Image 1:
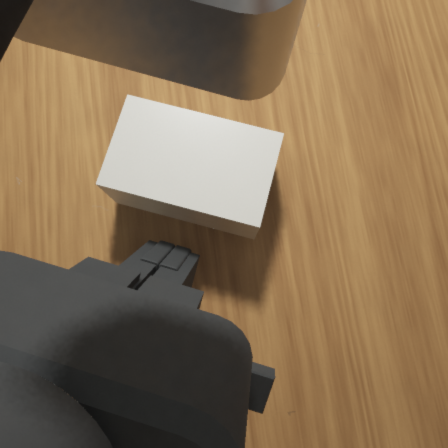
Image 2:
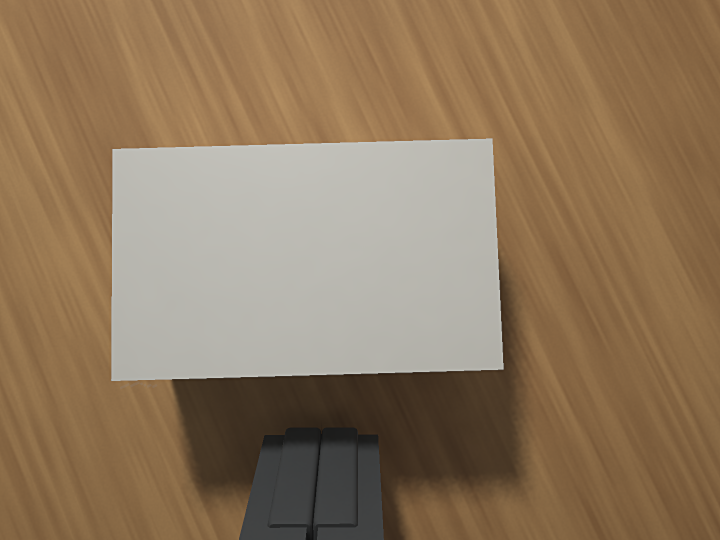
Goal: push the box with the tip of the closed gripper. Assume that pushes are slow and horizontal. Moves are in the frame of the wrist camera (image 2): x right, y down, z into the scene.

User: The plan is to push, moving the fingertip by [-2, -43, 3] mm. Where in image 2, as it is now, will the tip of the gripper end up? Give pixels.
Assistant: [317, 302]

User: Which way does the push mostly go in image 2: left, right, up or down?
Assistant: up

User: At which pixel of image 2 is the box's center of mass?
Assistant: [312, 264]

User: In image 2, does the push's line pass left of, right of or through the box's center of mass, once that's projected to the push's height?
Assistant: Through it

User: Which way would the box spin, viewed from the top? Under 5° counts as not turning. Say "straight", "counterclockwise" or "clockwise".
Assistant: straight

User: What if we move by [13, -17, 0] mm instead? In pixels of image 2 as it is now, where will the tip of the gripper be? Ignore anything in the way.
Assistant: [370, 399]

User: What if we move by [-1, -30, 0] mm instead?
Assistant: [319, 353]
